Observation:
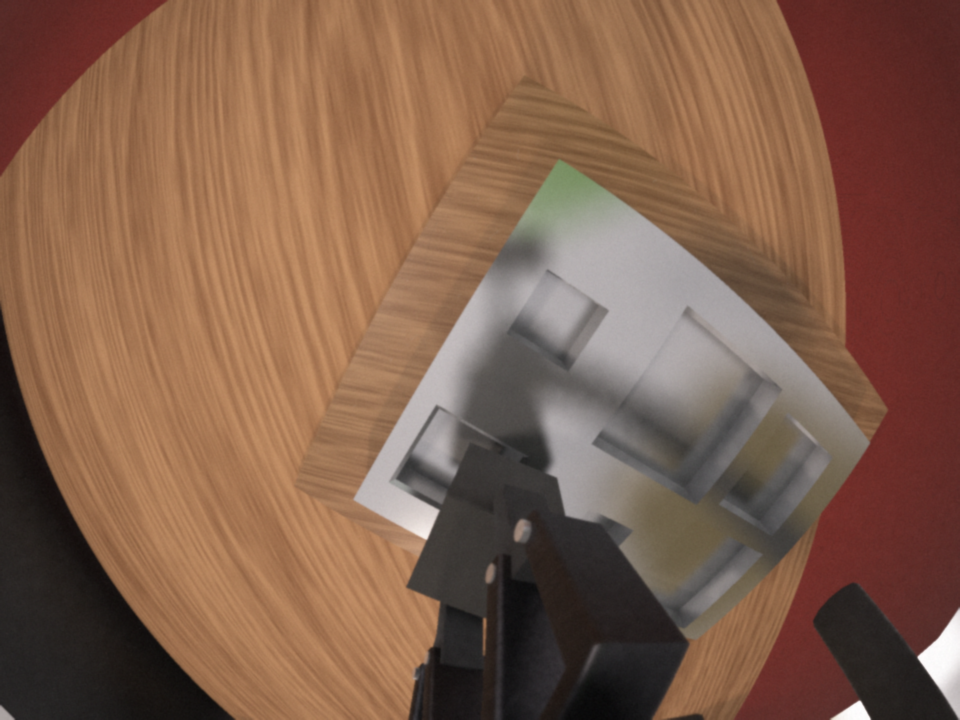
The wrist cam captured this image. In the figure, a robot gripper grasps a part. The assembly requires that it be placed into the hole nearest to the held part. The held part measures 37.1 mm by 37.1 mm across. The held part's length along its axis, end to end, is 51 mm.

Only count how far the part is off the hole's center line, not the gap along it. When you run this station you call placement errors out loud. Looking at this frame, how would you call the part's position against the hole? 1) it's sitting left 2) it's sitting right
2
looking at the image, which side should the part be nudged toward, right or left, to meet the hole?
left
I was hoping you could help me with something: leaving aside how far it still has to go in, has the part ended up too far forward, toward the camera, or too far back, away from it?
back
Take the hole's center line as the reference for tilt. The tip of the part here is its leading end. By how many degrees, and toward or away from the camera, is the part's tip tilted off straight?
10 degrees, away from the camera.
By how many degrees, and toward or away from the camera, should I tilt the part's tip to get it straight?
10 degrees, toward the camera.
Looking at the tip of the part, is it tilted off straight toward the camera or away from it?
Away
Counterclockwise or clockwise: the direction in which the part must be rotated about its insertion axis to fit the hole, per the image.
clockwise
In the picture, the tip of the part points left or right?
right
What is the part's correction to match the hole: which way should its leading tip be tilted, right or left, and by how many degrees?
Left, 4 degrees
